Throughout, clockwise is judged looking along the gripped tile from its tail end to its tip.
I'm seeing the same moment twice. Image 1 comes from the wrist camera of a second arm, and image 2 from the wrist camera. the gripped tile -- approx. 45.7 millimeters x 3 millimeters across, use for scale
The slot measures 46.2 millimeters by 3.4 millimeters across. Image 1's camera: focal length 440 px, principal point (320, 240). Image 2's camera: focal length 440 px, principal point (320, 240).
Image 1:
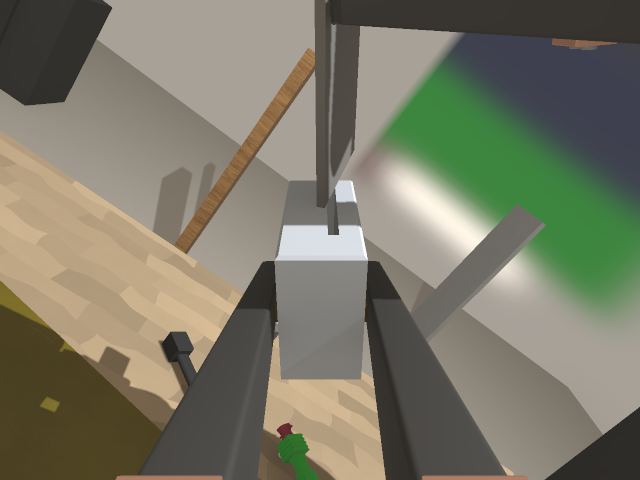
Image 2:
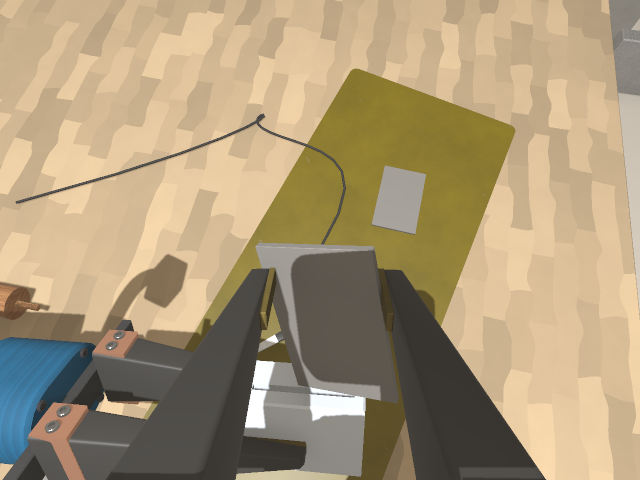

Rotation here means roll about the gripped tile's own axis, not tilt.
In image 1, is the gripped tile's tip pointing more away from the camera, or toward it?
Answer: away
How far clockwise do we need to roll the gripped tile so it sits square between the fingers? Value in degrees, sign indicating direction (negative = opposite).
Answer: -21.7
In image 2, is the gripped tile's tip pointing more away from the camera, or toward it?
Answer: away
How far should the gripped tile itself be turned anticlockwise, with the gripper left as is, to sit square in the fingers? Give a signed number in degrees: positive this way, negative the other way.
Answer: 21.7
